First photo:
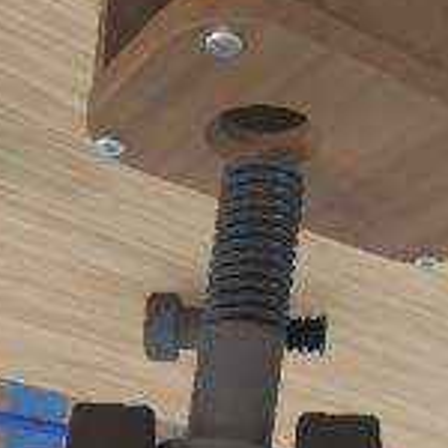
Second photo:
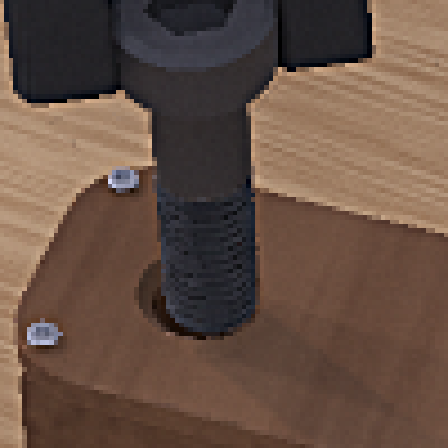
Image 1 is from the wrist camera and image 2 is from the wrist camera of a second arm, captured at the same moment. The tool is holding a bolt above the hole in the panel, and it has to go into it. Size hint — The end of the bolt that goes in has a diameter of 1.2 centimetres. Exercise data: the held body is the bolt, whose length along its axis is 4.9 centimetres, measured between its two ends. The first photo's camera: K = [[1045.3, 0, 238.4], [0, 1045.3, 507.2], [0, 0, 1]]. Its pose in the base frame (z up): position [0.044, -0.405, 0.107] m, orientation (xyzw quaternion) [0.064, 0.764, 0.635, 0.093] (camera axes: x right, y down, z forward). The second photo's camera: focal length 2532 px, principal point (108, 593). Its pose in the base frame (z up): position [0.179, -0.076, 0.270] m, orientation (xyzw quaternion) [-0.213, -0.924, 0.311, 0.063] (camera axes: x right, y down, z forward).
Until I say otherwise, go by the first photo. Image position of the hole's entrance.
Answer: (263, 138)
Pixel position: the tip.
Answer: (264, 176)
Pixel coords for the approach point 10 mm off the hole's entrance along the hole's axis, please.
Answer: (259, 206)
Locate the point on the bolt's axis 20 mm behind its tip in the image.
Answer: (246, 311)
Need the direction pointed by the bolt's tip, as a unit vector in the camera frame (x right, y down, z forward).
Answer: [0.13, -0.98, 0.16]
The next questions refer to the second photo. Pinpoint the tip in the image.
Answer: (212, 300)
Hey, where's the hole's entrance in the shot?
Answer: (200, 293)
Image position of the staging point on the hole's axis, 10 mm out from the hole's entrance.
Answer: (201, 238)
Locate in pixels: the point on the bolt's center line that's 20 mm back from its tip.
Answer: (204, 188)
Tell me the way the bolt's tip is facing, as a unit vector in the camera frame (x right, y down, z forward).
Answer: [0.08, 0.58, 0.81]
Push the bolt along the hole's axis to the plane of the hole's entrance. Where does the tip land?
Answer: (211, 318)
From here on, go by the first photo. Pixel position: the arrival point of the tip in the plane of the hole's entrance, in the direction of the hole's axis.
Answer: (265, 155)
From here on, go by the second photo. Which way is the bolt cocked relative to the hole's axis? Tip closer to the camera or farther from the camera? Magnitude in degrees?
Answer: 2 degrees farther
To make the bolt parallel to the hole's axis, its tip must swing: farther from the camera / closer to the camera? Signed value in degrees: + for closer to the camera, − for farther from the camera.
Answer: 2
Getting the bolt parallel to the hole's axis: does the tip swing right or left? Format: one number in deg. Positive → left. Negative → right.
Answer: 4
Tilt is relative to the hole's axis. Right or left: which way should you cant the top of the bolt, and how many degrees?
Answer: Right, 4 degrees
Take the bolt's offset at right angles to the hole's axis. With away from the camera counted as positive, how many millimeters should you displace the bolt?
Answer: 4.2 mm
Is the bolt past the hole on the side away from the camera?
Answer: No
